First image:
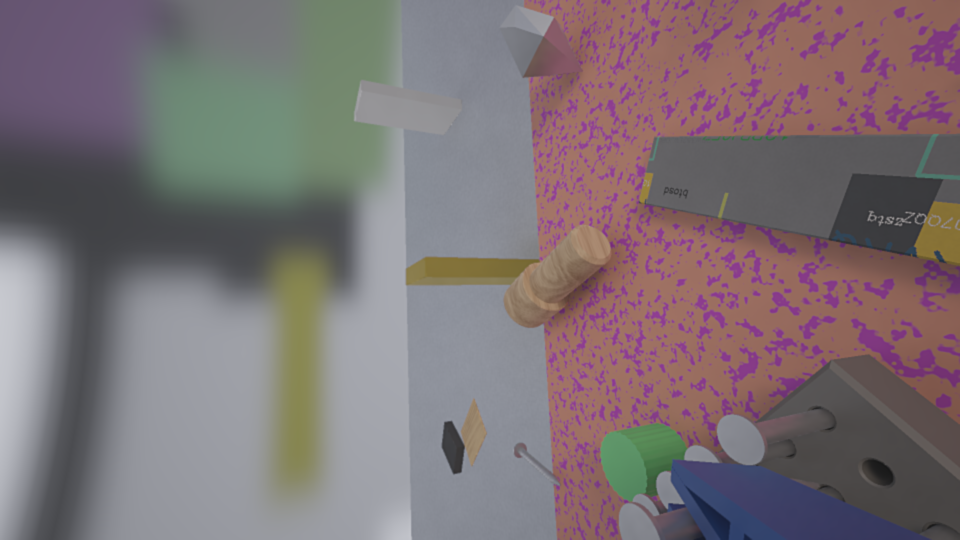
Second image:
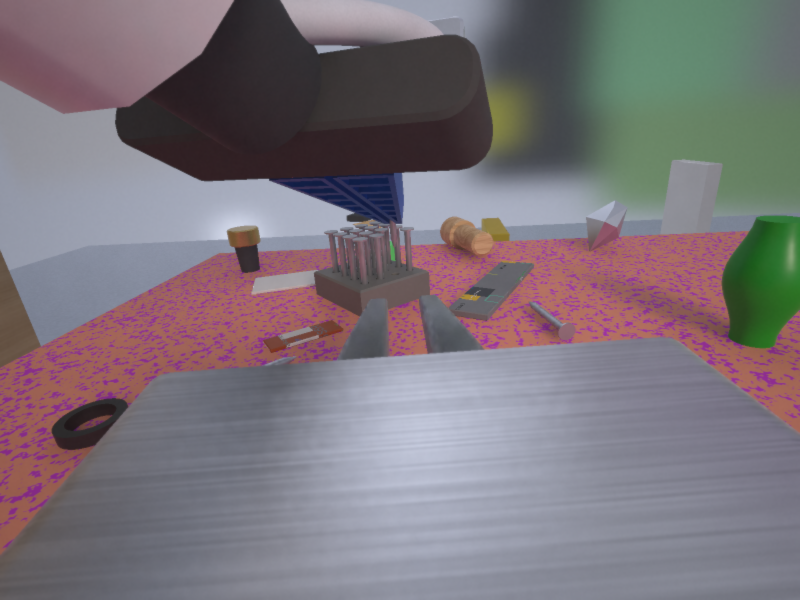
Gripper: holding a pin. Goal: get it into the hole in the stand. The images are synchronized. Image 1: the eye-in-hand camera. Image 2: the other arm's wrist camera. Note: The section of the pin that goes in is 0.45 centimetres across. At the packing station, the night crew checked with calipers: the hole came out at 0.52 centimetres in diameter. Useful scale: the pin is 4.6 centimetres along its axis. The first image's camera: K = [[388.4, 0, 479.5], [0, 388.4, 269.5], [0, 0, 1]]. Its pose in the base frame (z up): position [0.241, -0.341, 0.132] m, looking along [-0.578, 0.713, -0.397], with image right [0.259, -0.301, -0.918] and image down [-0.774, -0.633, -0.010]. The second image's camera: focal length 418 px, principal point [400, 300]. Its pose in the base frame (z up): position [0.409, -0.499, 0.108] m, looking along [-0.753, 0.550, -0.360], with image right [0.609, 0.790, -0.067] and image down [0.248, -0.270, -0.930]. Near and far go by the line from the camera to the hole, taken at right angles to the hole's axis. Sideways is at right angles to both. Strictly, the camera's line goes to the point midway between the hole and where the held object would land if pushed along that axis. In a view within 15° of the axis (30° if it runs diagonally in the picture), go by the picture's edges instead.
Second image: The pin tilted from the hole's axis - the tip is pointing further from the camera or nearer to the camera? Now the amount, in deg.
Nearer, 3 degrees
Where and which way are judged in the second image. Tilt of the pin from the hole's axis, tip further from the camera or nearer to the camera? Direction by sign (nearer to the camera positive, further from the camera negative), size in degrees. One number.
+3
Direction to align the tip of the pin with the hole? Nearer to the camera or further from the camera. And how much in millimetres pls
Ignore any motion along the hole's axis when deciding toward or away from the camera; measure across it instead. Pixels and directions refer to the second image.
Nearer, 2 mm
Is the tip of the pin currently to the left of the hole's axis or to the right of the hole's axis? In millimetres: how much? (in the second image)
Right, 1 mm
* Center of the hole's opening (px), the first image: [876, 472]
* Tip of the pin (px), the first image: [817, 484]
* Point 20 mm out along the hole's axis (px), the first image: [824, 492]
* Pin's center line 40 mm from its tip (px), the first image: [667, 529]
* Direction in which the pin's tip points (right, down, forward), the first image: [0.94, 0.00, 0.35]
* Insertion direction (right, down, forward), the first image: [0.92, 0.01, 0.40]
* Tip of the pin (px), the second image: [394, 248]
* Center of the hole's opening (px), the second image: [395, 273]
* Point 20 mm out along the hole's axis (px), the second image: [393, 246]
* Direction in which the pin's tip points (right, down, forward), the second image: [0.06, 0.95, 0.31]
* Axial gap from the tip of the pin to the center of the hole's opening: 18 mm
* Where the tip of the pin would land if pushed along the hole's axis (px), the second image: [396, 273]
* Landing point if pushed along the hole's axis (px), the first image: [864, 467]
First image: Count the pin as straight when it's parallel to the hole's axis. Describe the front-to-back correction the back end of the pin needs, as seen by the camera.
Leaning toward the camera
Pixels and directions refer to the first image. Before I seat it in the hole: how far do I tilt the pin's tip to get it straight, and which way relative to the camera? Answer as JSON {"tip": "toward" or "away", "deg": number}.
{"tip": "away", "deg": 2}
